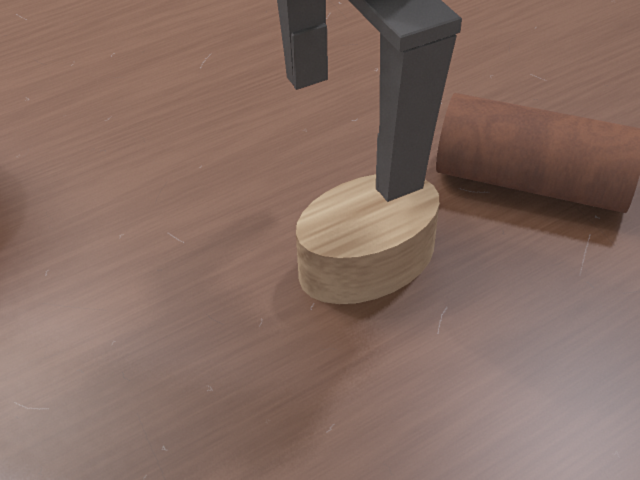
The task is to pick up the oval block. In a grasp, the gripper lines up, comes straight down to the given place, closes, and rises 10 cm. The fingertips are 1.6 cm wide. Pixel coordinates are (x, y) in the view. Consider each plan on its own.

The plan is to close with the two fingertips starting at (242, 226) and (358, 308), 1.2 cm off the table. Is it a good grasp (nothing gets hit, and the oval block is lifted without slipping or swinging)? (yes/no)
no

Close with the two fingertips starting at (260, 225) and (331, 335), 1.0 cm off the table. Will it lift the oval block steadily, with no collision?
No

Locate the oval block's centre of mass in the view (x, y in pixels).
(368, 237)

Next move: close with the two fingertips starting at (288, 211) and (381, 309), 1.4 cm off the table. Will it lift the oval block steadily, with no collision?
Yes

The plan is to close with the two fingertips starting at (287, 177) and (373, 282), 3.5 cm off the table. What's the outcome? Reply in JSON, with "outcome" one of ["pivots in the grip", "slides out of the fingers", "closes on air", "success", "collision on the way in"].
{"outcome": "closes on air"}

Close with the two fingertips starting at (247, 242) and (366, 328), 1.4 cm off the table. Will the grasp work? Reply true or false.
false

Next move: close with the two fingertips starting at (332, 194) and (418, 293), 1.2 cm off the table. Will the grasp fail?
No

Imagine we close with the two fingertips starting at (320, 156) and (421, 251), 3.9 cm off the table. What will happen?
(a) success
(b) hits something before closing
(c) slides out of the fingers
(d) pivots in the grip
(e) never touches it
e

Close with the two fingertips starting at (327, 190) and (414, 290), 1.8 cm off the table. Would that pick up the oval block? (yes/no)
yes

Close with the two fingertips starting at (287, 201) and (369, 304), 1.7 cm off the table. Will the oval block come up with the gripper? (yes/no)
yes

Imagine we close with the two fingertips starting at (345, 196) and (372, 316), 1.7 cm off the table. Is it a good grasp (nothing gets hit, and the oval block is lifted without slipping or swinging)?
Yes.

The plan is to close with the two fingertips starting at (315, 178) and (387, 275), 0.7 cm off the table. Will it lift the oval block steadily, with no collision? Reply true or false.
false

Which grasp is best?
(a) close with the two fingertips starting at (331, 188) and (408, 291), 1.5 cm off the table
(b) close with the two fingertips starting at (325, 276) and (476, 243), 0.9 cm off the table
(a)
